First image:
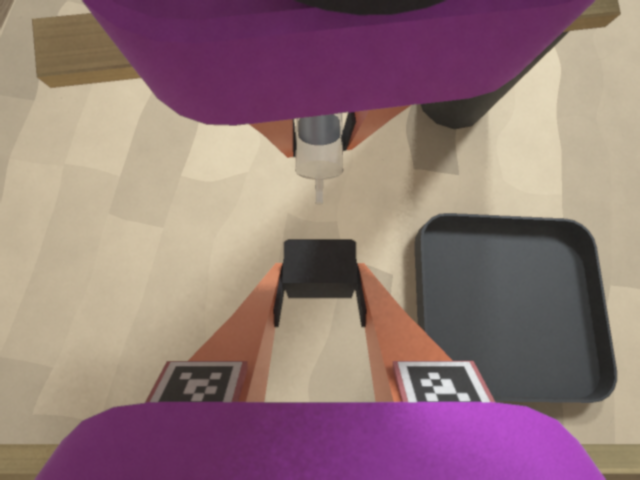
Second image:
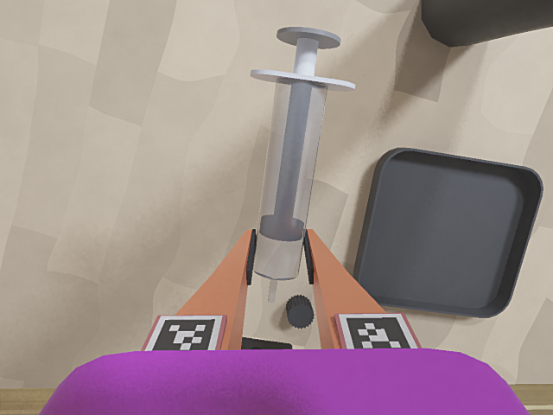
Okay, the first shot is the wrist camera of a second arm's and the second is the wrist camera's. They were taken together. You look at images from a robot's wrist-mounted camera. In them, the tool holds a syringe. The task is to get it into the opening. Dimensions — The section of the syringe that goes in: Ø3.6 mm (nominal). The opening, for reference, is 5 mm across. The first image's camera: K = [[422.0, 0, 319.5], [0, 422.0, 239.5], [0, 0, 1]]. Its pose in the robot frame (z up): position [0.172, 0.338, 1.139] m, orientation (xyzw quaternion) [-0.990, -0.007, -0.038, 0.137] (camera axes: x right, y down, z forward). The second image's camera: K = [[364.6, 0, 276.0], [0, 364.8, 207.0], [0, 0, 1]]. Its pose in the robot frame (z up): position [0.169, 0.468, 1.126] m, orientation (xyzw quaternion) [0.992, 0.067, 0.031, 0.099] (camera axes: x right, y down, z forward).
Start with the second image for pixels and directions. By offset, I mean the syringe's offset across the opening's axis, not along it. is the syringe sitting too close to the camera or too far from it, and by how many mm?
too far from the camera, 4.0 mm

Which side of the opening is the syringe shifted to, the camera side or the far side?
The far side, 4.0 mm.

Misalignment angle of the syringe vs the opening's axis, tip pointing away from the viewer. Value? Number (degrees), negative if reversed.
4.2

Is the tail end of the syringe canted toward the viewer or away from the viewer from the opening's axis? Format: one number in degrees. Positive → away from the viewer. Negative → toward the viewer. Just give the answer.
-4.2
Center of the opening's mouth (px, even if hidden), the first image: [310, 250]
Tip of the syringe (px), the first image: [319, 203]
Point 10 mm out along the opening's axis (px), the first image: [310, 225]
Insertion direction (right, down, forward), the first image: [0.00, 0.95, -0.32]
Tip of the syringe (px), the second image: [271, 301]
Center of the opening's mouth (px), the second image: [256, 350]
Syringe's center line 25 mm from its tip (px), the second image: [278, 246]
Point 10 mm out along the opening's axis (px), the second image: [259, 328]
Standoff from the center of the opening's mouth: 21.0 mm
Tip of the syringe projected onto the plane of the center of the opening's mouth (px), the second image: [264, 346]
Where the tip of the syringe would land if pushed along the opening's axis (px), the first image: [319, 253]
